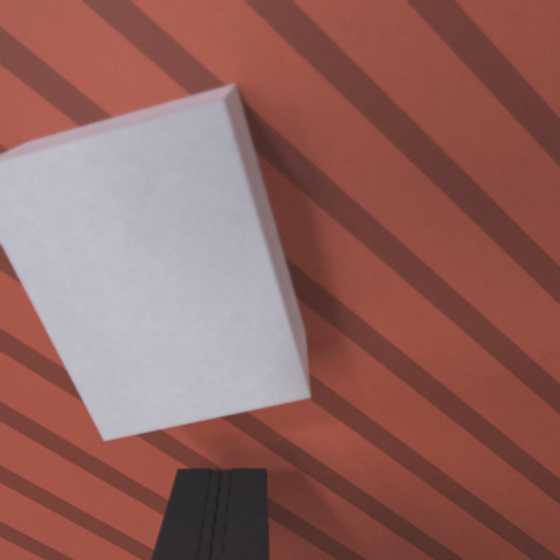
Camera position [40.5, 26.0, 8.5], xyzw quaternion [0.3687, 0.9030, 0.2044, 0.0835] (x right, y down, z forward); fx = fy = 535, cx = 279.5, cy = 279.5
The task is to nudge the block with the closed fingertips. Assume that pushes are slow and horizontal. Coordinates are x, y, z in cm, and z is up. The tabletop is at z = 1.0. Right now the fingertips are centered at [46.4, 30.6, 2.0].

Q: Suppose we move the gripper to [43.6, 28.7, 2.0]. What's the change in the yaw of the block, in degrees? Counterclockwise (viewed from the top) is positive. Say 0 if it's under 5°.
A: 16
